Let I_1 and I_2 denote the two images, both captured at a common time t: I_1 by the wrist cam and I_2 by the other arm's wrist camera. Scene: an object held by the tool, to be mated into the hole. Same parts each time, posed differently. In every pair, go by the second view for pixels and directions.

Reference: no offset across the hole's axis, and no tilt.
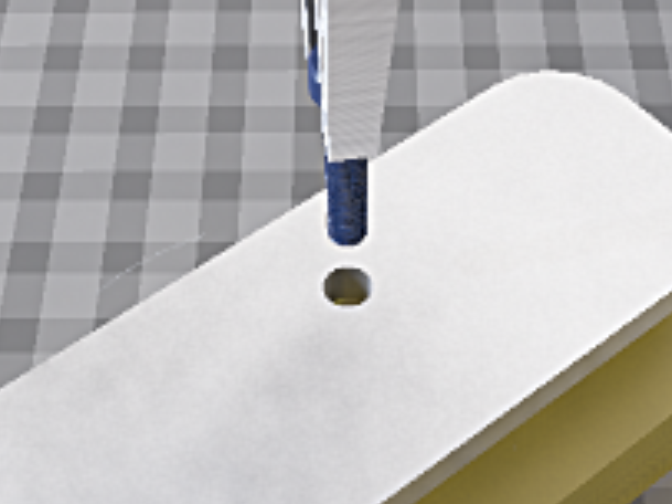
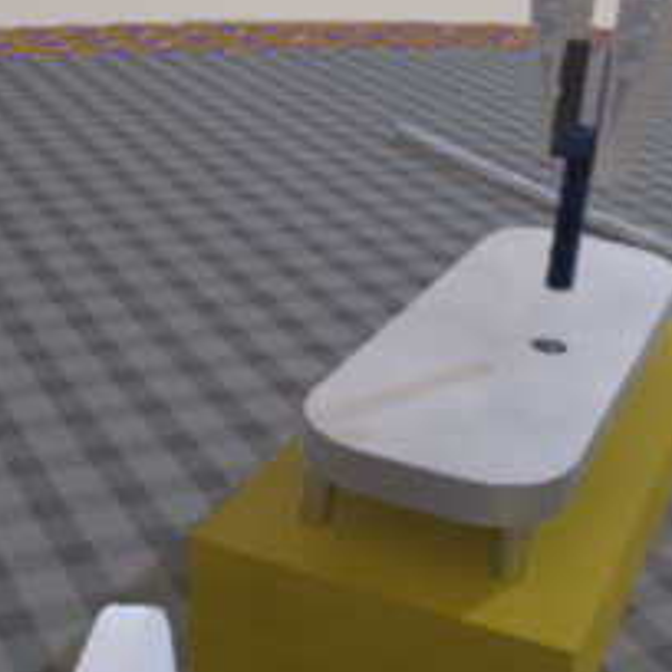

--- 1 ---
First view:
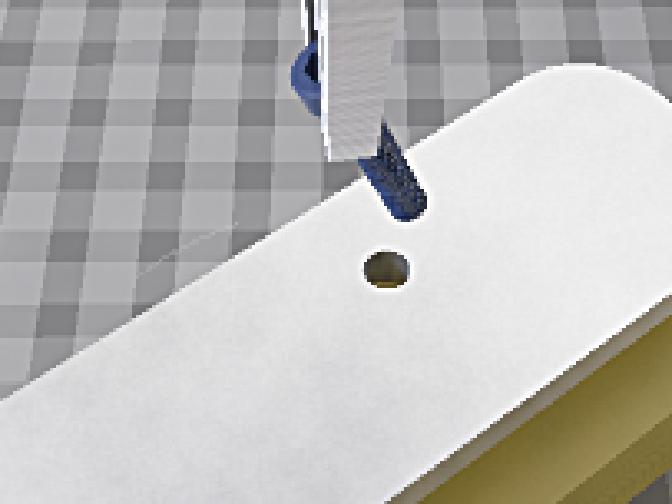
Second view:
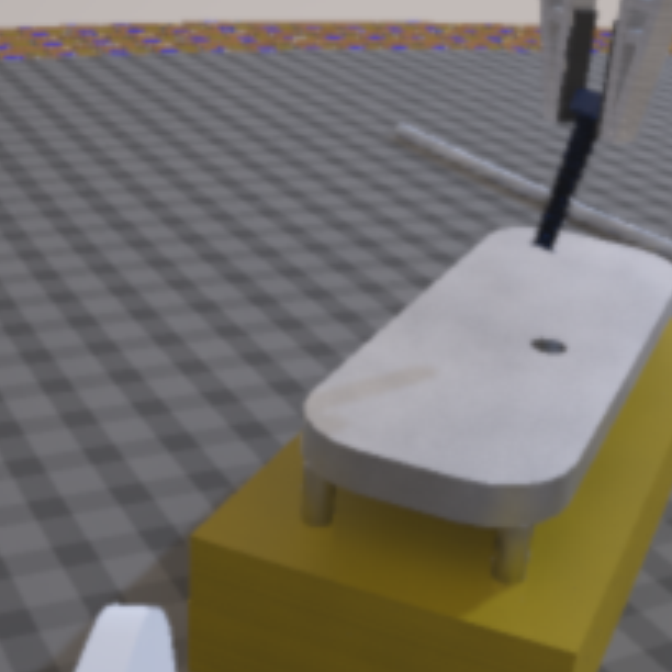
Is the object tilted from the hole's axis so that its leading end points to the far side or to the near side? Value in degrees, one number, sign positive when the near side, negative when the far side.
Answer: 19
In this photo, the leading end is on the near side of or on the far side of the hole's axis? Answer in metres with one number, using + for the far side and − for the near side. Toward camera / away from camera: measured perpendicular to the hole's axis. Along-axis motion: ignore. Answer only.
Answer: 0.0010
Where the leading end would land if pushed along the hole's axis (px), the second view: (527, 340)

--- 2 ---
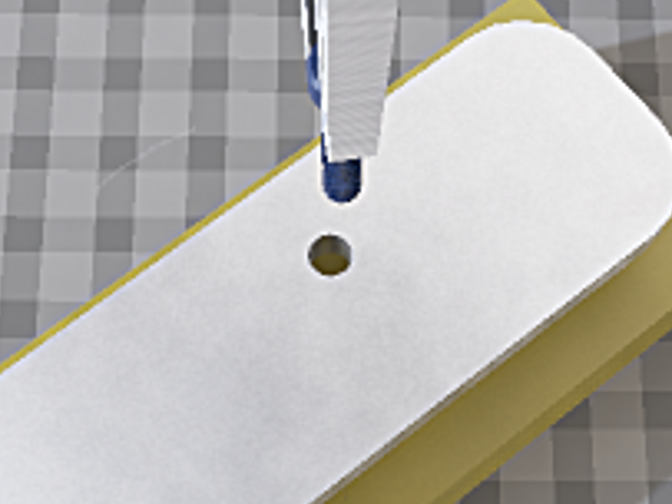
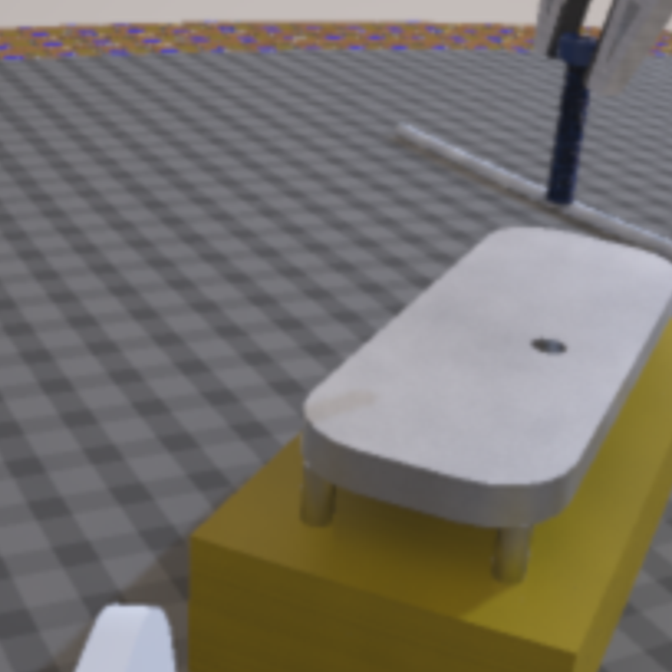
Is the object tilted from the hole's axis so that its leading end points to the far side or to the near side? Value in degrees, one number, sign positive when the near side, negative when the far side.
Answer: 0
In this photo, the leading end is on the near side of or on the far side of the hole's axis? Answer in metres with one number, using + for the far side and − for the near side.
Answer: 0.0003
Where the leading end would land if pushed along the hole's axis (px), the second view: (535, 343)
